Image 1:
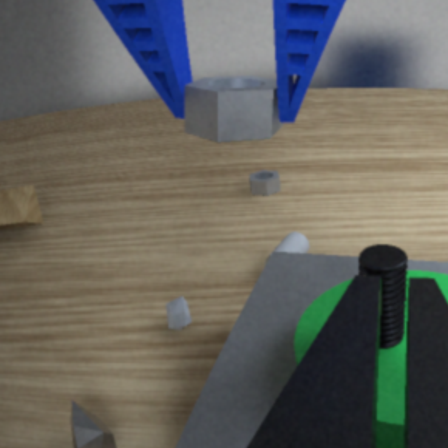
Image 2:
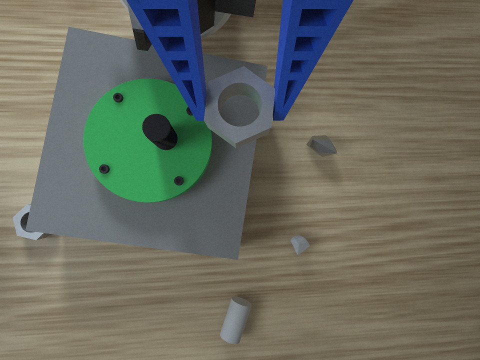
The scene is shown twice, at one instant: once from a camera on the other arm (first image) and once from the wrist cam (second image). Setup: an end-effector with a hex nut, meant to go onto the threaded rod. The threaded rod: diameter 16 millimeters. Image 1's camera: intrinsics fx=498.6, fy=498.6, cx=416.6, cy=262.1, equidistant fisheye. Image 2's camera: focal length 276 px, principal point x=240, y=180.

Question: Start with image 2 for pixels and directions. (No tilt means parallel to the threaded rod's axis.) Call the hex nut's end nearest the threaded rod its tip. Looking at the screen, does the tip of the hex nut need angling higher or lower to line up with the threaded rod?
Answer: Lower

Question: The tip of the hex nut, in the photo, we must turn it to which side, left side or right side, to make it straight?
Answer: left

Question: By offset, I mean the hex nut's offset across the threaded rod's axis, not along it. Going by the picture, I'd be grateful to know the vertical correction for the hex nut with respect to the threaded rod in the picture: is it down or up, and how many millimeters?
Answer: Up, 4 mm

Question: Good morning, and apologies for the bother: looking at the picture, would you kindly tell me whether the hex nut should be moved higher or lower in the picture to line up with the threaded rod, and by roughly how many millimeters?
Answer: Higher, by 4 mm
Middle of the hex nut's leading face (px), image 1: x=234, y=129
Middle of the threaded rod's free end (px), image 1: x=383, y=255
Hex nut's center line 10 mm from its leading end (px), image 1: x=235, y=95
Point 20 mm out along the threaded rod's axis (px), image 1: x=384, y=196
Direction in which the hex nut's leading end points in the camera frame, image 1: [-0.14, 0.87, 0.47]
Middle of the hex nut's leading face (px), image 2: x=239, y=114
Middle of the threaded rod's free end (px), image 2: x=156, y=126
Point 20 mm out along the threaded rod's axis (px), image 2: x=147, y=116
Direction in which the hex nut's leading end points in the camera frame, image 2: [0.00, 0.02, 1.00]
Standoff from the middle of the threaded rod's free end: 41 mm
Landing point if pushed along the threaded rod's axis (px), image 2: x=233, y=135
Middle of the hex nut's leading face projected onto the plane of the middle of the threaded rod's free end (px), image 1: x=248, y=251
